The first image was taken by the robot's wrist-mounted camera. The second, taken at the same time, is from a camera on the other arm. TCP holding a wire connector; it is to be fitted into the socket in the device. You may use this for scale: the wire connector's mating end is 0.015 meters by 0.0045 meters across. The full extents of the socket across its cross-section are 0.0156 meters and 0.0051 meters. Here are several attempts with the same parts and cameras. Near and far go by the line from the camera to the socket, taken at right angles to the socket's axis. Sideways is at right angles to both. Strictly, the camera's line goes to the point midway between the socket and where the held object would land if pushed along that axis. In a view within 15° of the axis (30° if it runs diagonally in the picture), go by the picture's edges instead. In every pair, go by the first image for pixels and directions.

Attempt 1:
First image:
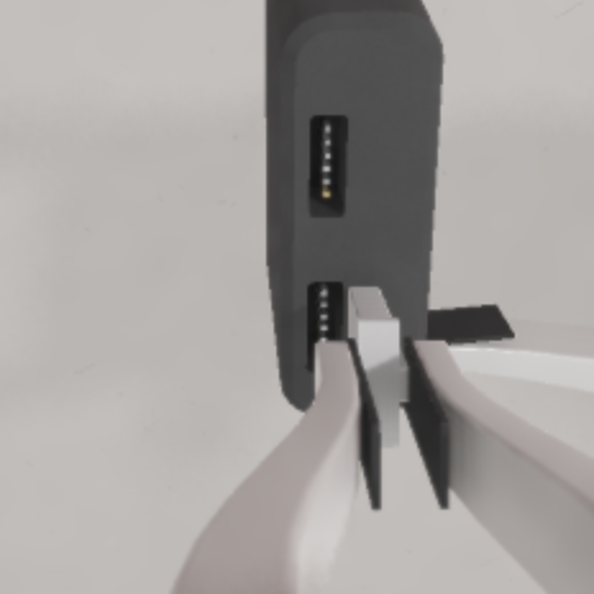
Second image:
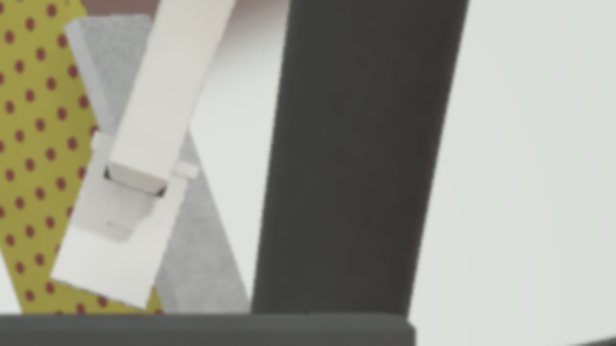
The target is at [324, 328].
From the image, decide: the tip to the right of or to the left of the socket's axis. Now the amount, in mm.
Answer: right, 5.2 mm
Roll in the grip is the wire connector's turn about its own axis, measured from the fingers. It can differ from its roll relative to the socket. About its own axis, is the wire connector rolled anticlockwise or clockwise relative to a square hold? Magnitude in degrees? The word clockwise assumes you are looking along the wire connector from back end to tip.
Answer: 0 degrees
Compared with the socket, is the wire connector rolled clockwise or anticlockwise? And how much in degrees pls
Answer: 0 degrees
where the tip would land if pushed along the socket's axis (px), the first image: [361, 326]

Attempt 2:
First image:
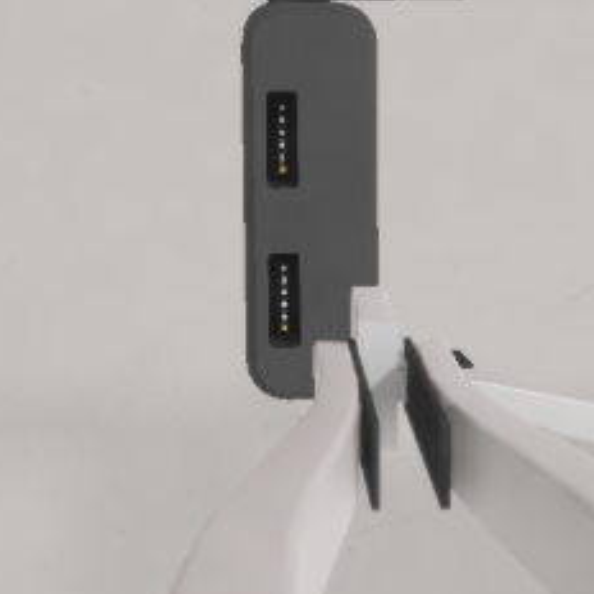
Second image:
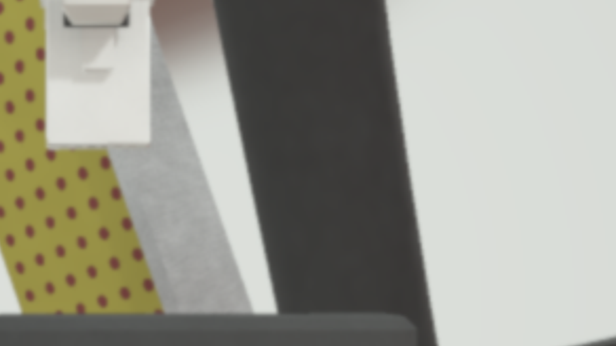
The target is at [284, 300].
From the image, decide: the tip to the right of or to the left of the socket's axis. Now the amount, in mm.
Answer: right, 11.1 mm
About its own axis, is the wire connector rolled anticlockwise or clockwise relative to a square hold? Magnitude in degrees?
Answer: 0 degrees
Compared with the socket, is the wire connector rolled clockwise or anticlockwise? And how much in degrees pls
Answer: 0 degrees
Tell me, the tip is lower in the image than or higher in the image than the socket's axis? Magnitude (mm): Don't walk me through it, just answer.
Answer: higher, 0.6 mm
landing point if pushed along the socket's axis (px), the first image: [353, 297]

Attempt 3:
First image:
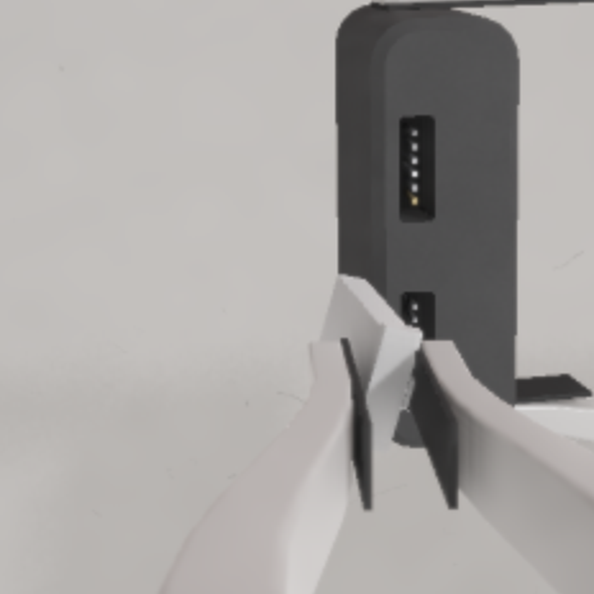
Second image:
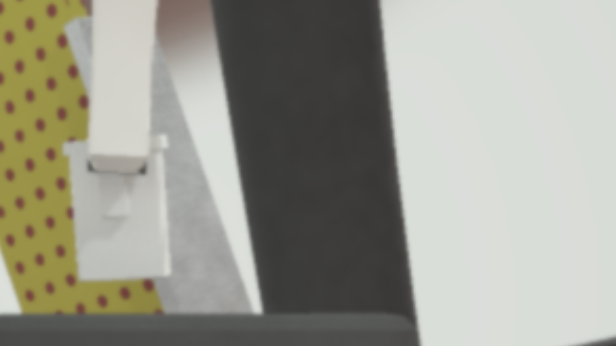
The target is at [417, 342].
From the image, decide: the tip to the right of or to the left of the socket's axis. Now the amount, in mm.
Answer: left, 8.7 mm
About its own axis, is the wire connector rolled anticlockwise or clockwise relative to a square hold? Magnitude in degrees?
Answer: clockwise, 16 degrees
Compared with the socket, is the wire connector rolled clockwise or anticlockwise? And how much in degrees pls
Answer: clockwise, 15 degrees
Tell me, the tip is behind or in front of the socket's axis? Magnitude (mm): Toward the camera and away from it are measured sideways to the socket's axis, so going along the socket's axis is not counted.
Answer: in front, 10.3 mm
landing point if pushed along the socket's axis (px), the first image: [332, 314]
